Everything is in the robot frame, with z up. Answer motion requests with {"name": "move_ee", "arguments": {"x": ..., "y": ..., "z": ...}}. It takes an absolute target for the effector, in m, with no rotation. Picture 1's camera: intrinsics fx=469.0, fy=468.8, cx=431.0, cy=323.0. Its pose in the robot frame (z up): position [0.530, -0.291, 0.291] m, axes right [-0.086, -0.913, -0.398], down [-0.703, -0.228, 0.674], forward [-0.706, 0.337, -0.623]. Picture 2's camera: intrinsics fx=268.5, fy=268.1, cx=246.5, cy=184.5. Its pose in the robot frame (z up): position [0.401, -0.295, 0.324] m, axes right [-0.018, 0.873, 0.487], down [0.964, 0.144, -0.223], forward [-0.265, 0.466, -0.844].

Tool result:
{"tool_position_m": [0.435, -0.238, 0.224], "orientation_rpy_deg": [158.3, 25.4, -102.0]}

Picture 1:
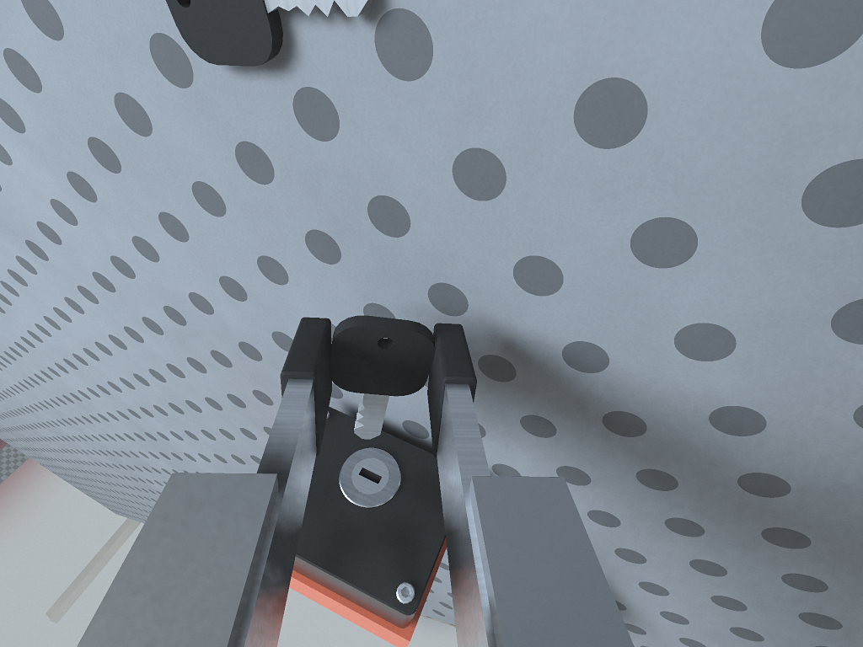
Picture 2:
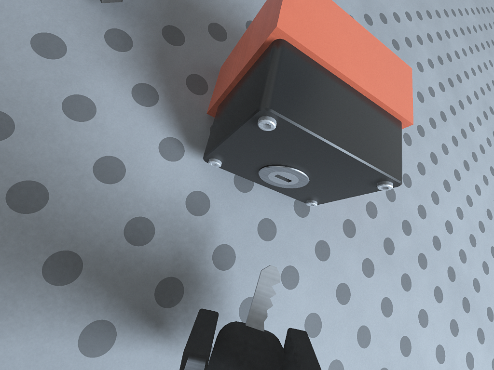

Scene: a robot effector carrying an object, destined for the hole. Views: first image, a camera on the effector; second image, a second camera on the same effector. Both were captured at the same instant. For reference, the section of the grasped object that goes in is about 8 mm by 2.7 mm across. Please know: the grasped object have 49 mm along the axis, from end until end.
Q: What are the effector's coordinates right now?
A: [0.435, -0.238, 0.224]
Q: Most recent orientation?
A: [158.3, 25.4, -102.0]
